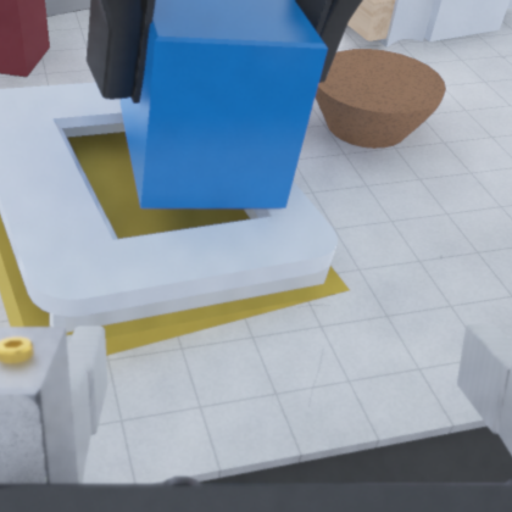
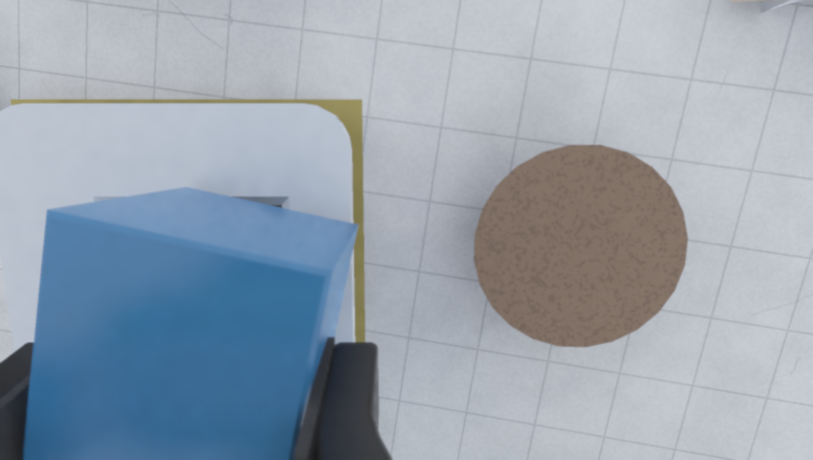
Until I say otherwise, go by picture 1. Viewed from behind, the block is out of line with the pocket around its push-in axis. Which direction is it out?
Clockwise
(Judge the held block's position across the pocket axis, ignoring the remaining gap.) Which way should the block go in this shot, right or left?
It should go left.
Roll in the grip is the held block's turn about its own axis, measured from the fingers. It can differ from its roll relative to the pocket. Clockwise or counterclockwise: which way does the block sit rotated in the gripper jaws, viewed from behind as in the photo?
Clockwise
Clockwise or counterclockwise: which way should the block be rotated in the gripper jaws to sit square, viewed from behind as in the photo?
Counterclockwise
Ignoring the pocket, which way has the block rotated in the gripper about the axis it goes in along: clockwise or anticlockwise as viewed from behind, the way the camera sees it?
clockwise
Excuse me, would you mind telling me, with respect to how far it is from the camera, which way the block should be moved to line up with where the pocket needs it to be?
Nearer the camera
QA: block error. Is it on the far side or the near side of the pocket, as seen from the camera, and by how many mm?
Far side, 6.1 mm
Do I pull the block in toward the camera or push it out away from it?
Pull it in toward the camera, 6.1 mm.
